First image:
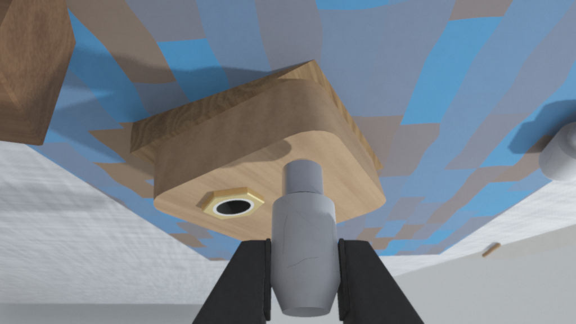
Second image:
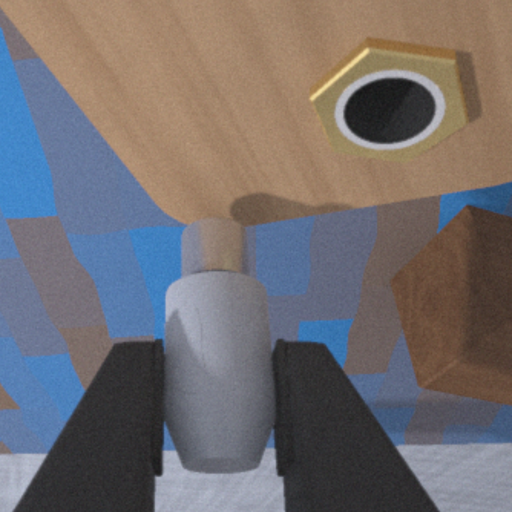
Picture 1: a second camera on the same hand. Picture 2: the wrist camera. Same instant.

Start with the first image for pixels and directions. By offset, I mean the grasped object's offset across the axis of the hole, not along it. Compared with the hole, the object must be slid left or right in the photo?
Left
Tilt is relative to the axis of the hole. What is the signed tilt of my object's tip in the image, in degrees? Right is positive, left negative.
10°
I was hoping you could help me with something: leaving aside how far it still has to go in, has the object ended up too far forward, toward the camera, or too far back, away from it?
forward
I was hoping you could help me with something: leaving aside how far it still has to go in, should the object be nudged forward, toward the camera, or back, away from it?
back
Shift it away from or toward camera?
Away
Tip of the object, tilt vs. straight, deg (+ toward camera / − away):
-4°
